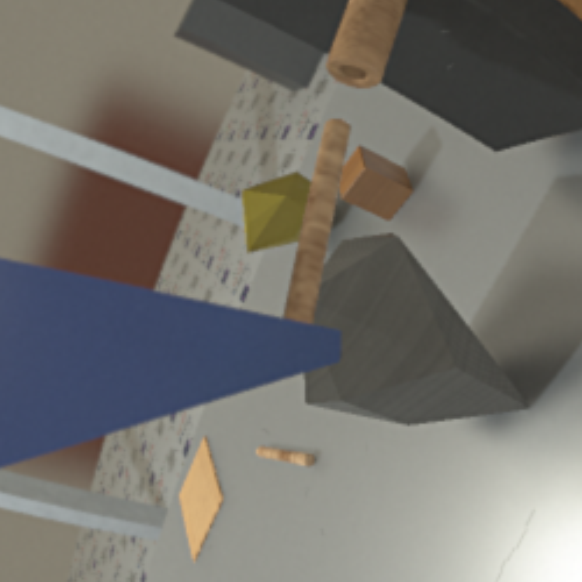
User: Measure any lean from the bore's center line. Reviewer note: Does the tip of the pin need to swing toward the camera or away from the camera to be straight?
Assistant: The tip needs to swing 11° toward the camera.
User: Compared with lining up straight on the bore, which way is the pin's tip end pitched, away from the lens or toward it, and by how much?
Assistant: Away from the lens, 11°
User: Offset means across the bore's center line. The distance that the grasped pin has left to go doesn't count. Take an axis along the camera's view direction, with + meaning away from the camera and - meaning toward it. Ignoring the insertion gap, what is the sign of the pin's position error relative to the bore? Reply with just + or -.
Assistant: +
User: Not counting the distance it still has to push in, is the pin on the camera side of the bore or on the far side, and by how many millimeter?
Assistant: On the far side, 2 mm.
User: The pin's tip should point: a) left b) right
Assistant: b
